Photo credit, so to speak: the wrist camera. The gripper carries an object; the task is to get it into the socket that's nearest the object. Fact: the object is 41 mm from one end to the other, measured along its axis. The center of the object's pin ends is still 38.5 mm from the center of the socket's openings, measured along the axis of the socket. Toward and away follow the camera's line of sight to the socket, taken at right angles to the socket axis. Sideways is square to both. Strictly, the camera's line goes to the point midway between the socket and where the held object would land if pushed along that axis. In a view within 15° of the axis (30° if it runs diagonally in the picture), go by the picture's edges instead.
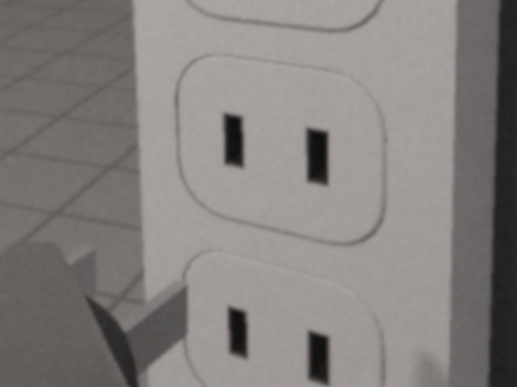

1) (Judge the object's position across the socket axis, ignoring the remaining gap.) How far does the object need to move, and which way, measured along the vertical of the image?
4 mm toward the top
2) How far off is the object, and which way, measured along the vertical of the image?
4 mm toward the bottom
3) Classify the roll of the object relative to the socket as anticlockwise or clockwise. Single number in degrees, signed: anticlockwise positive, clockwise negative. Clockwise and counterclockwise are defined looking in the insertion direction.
-3.1
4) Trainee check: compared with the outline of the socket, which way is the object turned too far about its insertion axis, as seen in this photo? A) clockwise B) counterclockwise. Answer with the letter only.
A
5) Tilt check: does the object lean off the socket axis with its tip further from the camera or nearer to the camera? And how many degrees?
4.7° nearer
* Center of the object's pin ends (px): x=137, y=286
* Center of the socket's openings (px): x=274, y=148
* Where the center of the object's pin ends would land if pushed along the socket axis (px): x=283, y=173
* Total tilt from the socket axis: 4.7°
